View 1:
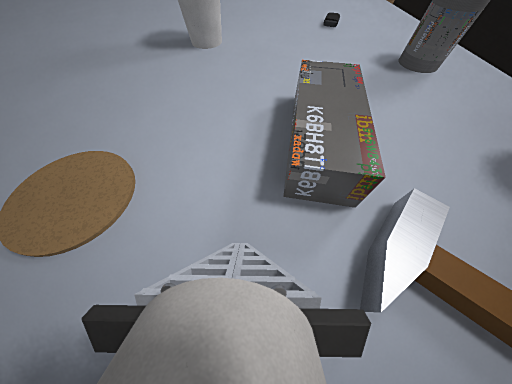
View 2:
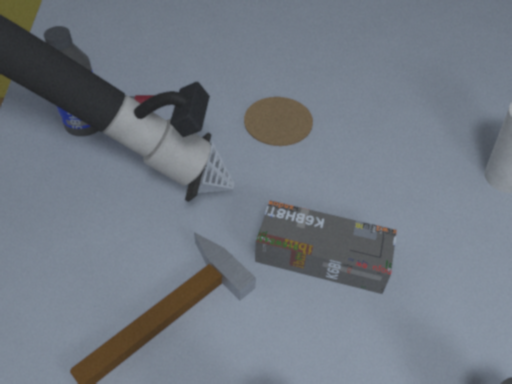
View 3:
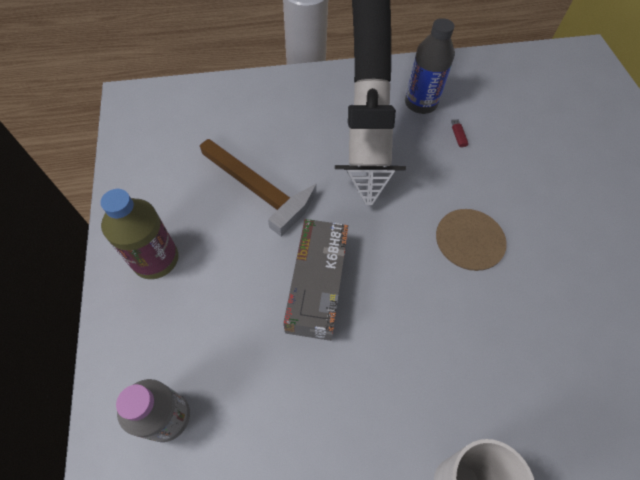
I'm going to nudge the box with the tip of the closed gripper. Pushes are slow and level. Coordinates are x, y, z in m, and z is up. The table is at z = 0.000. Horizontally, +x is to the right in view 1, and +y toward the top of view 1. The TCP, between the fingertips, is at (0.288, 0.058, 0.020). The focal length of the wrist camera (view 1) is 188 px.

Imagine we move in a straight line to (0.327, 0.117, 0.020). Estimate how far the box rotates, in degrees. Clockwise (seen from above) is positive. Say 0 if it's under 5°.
0
